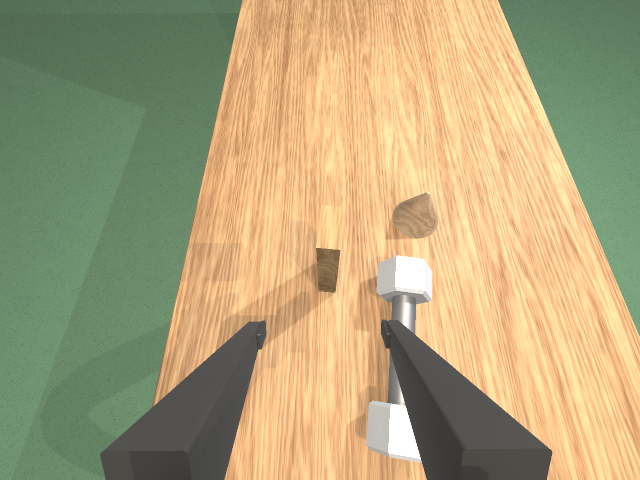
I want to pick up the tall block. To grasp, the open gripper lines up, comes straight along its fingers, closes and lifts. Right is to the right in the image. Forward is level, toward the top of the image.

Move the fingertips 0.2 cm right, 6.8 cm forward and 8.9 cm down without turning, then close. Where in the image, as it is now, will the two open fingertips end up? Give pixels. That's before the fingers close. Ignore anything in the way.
[291, 267] and [360, 266]

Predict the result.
A finger catches its edge, and pushes it aside.

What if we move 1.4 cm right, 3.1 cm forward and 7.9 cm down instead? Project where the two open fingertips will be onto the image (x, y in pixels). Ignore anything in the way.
[302, 306] and [378, 305]

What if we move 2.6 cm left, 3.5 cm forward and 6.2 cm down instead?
[249, 295] and [329, 294]

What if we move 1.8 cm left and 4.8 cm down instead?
[252, 340] and [342, 339]

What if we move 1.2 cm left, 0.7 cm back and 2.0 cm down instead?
[250, 346] and [355, 345]
